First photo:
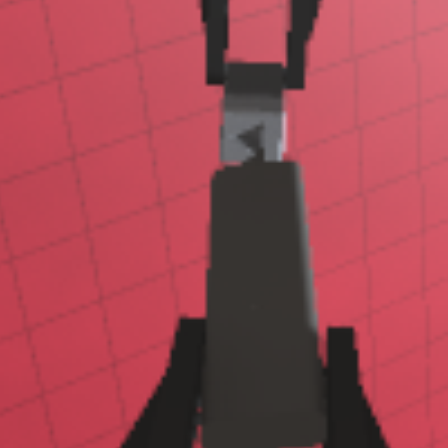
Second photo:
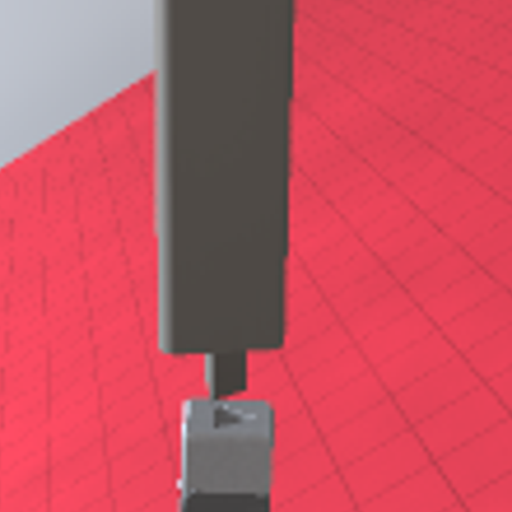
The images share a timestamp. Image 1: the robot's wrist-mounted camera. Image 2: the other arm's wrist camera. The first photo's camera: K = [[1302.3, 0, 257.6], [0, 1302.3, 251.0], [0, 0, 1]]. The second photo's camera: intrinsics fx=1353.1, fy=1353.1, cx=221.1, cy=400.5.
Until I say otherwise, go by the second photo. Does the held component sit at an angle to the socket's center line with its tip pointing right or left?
right
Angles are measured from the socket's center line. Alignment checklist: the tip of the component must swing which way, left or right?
left
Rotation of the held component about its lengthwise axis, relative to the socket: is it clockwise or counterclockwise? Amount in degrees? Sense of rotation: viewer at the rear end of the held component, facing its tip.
Hard to tell from this view: probably between 1 degree counterclockwise and 36 degrees counterclockwise. I'd look again from closer, or from another side.
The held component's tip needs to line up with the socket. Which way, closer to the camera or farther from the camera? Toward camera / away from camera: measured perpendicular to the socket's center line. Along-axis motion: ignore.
closer
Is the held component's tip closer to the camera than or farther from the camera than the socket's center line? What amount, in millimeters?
farther, 3 mm
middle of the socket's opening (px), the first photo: (252, 139)
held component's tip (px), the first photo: (256, 162)
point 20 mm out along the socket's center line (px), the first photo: (248, 196)
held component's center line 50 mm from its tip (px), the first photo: (262, 356)
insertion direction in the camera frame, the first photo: [0.02, -0.43, 0.90]
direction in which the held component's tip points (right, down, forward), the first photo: [-0.01, -0.46, 0.89]
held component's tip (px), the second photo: (221, 392)
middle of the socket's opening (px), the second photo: (228, 416)
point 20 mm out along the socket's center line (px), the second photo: (237, 222)
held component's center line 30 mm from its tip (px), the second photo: (223, 89)
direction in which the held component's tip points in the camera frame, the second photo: [-0.01, 0.90, 0.43]
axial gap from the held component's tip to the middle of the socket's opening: 1 mm
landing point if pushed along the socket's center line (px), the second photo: (221, 402)
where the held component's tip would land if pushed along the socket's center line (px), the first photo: (256, 159)
